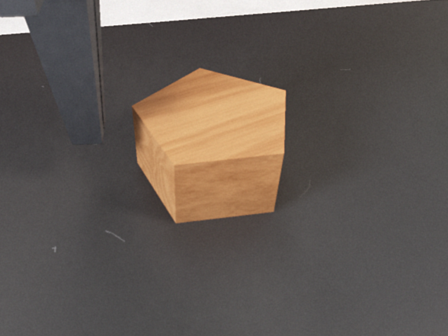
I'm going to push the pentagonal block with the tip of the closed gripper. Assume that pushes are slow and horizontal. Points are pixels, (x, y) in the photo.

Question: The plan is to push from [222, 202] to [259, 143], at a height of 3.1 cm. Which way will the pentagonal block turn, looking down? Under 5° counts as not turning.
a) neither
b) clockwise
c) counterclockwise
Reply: c
